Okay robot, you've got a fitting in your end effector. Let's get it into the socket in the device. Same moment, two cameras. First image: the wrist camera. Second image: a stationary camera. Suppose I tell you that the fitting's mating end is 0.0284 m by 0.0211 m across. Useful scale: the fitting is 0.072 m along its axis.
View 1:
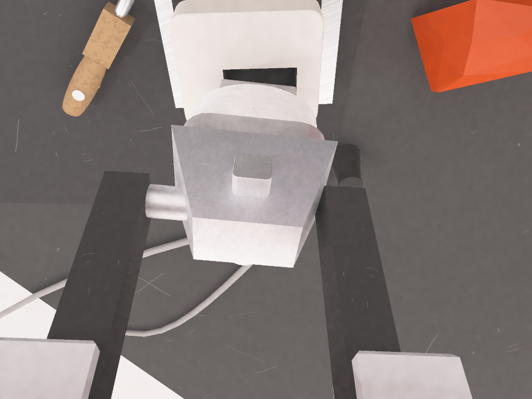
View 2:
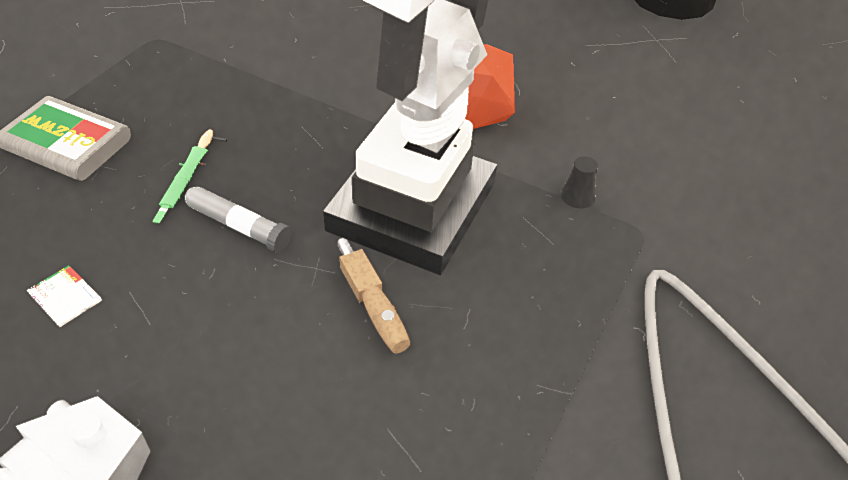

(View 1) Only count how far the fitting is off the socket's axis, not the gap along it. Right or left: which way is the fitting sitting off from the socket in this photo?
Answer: left
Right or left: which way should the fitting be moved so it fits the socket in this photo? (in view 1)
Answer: right
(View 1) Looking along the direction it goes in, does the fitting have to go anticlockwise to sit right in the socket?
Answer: Yes
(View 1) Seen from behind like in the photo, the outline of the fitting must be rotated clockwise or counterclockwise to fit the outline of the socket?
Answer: counterclockwise
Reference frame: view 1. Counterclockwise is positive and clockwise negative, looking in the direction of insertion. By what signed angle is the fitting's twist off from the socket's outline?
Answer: -7°
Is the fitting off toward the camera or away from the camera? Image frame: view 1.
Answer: away from the camera
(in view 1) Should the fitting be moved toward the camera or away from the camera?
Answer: toward the camera
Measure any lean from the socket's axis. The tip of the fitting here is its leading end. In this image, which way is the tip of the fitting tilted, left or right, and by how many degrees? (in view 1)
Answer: Right, 2 degrees
